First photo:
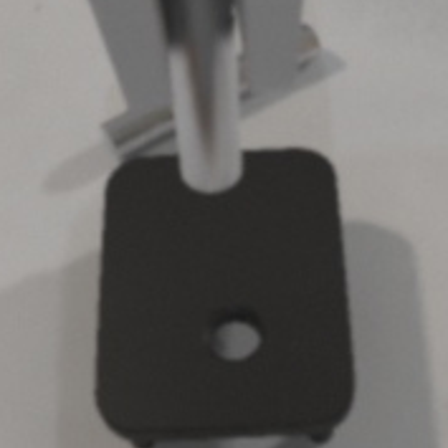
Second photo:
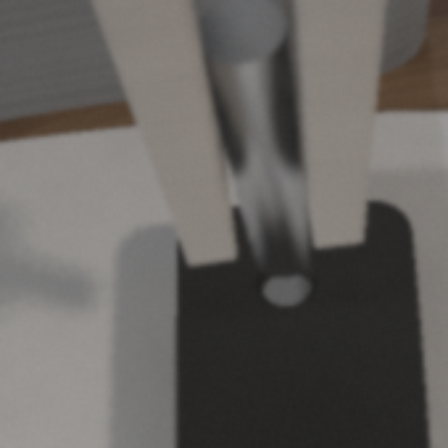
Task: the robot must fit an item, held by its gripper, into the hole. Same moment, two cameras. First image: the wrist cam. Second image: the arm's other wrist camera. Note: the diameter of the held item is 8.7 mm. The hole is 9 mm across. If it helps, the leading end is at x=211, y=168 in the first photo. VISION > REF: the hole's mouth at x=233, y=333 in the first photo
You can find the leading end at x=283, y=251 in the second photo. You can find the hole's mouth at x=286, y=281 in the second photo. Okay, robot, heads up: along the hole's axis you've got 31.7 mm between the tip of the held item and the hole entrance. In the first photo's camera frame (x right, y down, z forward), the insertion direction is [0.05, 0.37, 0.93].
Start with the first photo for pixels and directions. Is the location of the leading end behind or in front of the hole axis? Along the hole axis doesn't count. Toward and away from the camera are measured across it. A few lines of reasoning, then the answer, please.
The first photo: leading end at x=211, y=168, hole at x=233, y=333
The second photo: leading end at x=283, y=251, hole at x=286, y=281
Let g be the gap along the axis, d the offset away from the first photo's camera, and s the offset to the right in the first photo
s ≈ 0.4 mm
In the first photo it looks 24.0 mm out along the axis: 0.44 g + 0.9 d = 24.0
In the second photo it looks 4.5 mm out along the axis: 0.46 g - 0.89 d - 0.03 s = 4.5
Solving: g = 31.6 mm, d = 11.2 mm
=> behind

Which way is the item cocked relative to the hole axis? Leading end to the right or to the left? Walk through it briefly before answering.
Leading end at x=211, y=168
30 mm back along its center line: x=197, y=8
If it were straight, that would be at x=190, y=21
The difference has a component of 9.0 px to the right
At about 8.48 px/mm, that's 9.0 / 8.48 = 1.1 mm
Its tail end leans asin(1.1 / 30) = 2° that way, so its leading end points to the left
=> left

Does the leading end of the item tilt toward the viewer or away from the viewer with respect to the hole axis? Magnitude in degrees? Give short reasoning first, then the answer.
If it were straight, the item would be seen about 37° from end-on
It's seen about 41° from end-on
Its tail end leans 41 - 37 = 4° away from the viewer, so its leading end points toward the viewer
=> 4° toward
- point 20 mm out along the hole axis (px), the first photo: x=224, y=274
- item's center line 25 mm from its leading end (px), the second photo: x=267, y=167
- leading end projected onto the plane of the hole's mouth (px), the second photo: x=292, y=337
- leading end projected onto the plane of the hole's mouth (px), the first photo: x=227, y=275

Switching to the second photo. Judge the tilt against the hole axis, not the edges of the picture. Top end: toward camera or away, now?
toward

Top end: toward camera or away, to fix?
away
